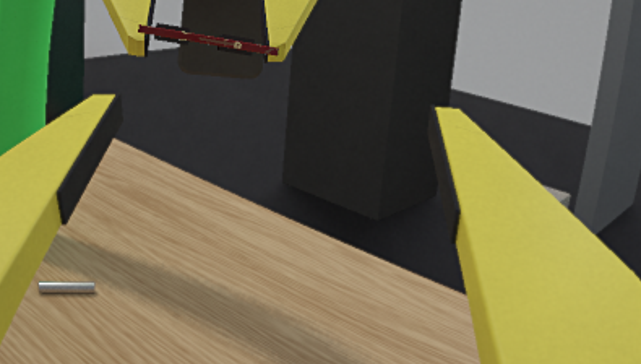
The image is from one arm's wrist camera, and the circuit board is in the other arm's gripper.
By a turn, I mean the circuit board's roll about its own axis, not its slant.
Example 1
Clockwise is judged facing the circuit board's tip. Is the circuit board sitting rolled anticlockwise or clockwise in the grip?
clockwise

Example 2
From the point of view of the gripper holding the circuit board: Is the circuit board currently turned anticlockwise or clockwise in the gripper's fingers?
anticlockwise

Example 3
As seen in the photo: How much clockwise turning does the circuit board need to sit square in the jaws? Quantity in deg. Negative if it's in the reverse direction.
-7

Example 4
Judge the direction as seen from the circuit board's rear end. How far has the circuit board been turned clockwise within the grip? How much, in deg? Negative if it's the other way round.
-7
